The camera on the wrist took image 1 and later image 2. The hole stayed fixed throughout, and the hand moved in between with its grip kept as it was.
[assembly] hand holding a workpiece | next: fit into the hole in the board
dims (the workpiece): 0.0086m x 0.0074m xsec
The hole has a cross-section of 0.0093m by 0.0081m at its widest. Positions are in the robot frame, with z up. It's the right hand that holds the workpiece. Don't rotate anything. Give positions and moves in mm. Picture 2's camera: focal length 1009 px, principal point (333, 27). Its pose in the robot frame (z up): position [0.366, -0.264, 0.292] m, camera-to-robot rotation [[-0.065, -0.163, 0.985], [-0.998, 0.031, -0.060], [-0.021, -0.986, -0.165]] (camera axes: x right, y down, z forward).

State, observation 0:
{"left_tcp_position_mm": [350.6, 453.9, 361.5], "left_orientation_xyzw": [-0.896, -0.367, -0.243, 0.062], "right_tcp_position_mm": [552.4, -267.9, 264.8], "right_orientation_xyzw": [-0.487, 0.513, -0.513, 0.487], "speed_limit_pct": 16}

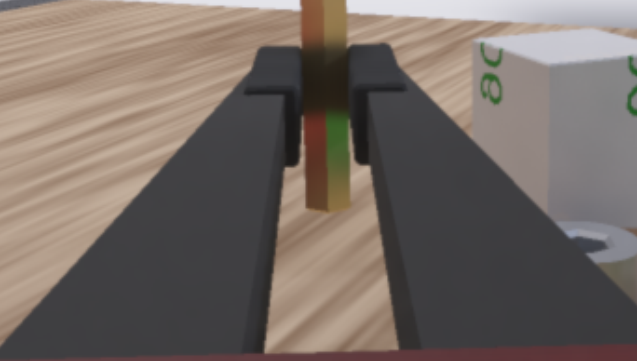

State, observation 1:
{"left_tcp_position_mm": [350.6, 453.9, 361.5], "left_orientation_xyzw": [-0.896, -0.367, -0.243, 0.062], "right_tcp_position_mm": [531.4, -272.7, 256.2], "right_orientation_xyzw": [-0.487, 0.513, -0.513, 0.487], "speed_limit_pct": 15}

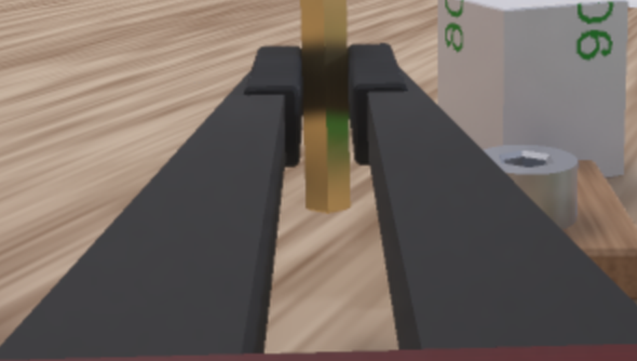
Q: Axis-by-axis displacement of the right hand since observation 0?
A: [-21.0, -4.8, -8.6]
